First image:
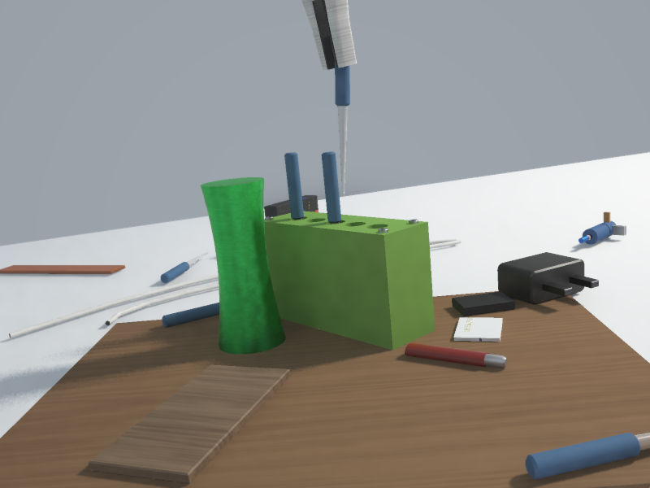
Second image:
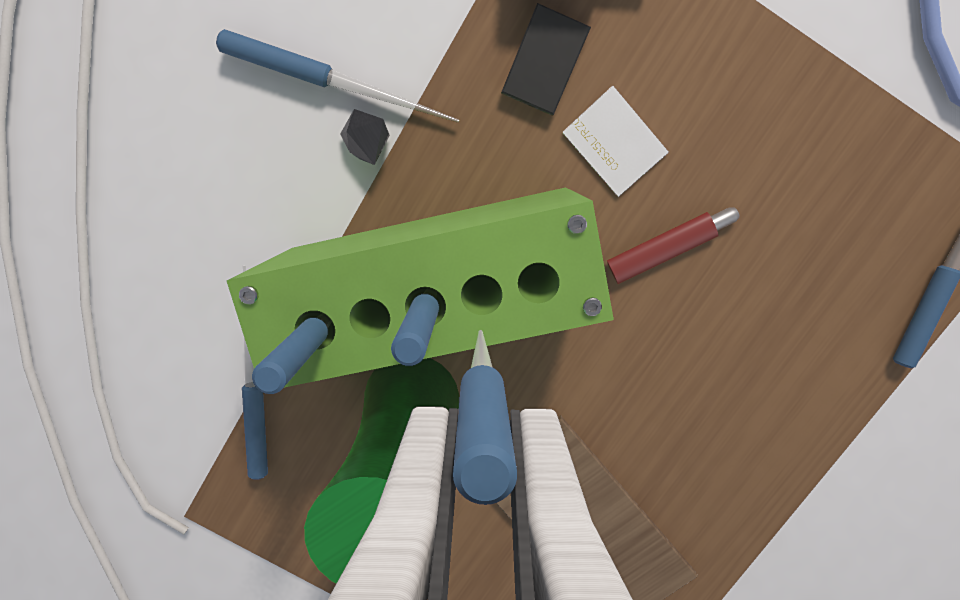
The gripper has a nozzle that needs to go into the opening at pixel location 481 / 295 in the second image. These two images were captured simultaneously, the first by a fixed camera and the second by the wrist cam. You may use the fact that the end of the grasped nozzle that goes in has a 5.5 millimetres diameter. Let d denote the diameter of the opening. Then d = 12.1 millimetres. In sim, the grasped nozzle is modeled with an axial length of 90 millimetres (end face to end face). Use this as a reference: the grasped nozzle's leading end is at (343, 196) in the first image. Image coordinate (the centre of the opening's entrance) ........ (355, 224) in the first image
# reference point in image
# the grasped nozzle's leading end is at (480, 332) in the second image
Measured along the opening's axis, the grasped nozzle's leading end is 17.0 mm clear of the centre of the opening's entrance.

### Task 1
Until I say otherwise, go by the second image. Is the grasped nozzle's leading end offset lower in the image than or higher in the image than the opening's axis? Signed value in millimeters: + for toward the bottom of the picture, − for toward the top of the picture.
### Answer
6.2

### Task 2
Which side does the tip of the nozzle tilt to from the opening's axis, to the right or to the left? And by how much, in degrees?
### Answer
Left, 1°

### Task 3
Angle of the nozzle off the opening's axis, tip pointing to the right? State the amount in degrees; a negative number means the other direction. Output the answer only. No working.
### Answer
-1

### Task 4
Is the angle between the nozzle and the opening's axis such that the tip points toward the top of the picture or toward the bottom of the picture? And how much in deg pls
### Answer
Down, 5°
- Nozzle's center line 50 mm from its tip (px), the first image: (342, 104)
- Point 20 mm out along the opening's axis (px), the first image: (352, 189)
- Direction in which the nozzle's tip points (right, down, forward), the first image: [0.01, 0.98, 0.18]
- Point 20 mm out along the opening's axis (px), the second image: (480, 312)
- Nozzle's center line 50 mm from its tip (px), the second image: (482, 386)
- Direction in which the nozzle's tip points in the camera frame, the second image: [0.00, -0.14, 0.99]
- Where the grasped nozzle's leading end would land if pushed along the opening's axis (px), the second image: (481, 315)
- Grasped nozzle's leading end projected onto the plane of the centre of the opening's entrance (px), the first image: (345, 226)
